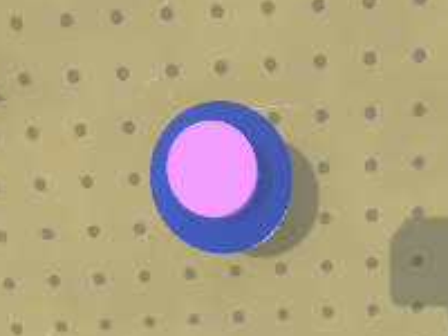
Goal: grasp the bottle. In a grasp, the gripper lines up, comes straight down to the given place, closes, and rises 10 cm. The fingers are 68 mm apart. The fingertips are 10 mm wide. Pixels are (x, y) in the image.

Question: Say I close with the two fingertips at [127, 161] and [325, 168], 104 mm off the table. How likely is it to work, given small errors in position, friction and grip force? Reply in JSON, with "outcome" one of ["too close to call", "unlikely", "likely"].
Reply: {"outcome": "likely"}
